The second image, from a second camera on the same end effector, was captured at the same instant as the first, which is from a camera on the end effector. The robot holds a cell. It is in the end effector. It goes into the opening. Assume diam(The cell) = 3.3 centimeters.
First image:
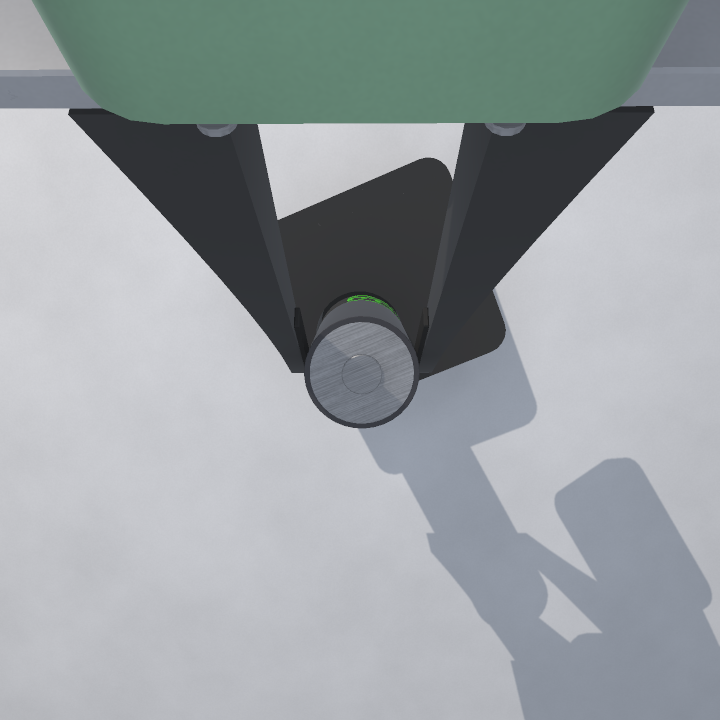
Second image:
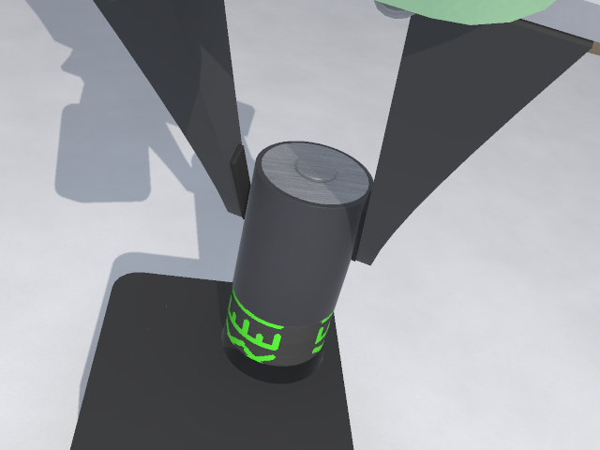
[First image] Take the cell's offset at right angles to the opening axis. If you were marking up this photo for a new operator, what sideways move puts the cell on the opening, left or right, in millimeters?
Left, 0.6 mm
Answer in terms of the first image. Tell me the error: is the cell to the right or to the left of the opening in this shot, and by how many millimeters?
To the right, 0.6 millimeters
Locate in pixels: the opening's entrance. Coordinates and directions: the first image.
(359, 334)
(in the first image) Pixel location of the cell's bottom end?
(361, 337)
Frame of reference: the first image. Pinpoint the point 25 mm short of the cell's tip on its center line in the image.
(361, 349)
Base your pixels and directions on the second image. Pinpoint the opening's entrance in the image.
(273, 341)
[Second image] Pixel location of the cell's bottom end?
(275, 327)
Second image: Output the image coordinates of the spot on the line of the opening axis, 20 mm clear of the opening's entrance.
(284, 298)
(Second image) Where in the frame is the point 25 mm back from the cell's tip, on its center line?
(290, 270)
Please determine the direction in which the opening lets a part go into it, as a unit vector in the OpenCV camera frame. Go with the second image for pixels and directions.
[-0.21, 0.79, 0.58]
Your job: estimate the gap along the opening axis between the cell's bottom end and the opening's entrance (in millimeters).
6.5 mm
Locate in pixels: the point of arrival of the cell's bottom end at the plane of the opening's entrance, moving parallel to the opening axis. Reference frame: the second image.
(271, 340)
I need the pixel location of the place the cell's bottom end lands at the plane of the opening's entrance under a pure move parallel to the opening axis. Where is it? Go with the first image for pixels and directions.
(361, 334)
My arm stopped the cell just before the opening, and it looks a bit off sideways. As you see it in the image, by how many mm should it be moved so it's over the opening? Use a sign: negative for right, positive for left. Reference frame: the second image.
-0.6 mm
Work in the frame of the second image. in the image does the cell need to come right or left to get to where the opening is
right
